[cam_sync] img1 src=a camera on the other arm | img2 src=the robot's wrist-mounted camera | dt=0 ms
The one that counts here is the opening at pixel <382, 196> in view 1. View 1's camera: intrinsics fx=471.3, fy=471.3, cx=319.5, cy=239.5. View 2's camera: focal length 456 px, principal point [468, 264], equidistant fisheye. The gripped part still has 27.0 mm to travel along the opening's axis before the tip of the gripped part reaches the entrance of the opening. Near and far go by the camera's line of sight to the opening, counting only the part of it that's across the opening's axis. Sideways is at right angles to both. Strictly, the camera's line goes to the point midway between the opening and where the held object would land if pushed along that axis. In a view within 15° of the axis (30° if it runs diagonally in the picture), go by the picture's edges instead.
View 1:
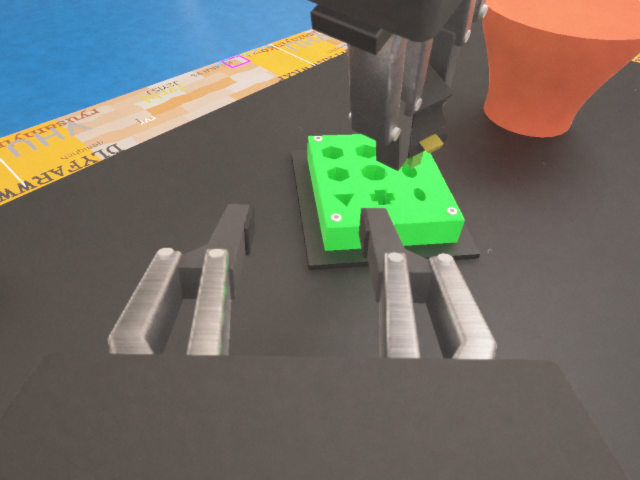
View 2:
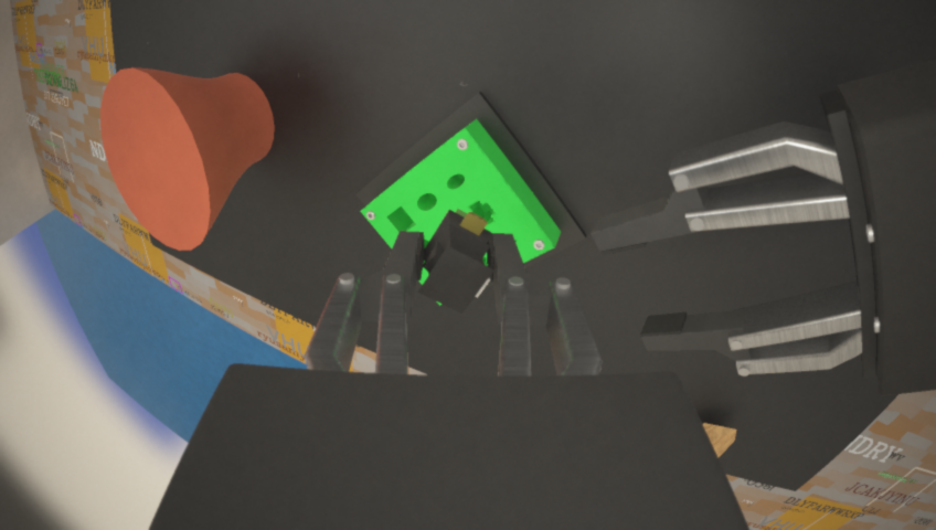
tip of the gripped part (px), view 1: [409, 158]
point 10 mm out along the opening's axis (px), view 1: [385, 181]
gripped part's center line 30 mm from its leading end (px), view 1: [415, 118]
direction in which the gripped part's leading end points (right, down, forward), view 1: [0.09, 0.42, 0.90]
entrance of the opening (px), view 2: [481, 214]
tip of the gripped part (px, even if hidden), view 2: [456, 221]
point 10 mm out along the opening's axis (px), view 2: [474, 223]
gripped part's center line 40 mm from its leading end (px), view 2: [455, 267]
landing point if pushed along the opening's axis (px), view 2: [477, 196]
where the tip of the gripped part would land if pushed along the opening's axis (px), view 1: [400, 200]

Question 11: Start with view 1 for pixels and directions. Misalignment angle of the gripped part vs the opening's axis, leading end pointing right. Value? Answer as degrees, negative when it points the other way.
3

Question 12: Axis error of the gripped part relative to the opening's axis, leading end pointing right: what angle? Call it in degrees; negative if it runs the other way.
3

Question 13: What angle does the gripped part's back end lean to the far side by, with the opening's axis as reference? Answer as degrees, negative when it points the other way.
-21

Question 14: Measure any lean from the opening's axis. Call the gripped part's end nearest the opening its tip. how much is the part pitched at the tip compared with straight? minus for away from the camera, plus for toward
-21°

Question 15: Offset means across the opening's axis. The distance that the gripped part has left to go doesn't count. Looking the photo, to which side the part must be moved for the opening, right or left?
Left

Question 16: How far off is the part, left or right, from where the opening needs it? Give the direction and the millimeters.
9.9 mm right

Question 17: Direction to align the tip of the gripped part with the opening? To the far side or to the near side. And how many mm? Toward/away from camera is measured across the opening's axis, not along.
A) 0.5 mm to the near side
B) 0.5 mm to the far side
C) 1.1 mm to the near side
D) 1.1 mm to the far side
D

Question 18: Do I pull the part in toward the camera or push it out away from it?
Push it out away from the camera, 1.1 mm.

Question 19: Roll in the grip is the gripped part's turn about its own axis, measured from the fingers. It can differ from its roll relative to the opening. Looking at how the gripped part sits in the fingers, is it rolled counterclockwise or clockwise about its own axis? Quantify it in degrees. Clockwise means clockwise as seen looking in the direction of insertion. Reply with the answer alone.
clockwise, 29°

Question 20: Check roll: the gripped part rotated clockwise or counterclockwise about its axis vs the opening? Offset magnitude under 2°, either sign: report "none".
counterclockwise

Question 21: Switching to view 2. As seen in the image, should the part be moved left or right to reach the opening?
Right

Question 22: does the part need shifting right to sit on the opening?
yes
